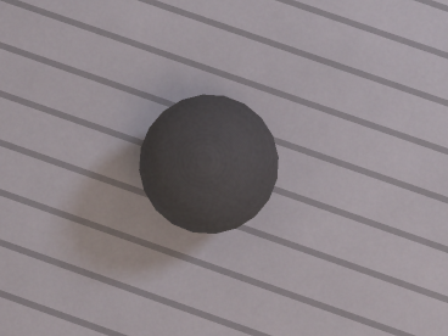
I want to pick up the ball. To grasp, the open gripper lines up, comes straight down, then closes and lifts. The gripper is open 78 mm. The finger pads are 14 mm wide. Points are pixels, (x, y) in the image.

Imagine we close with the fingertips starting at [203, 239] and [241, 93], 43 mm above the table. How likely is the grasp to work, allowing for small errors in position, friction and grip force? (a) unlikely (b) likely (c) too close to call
b
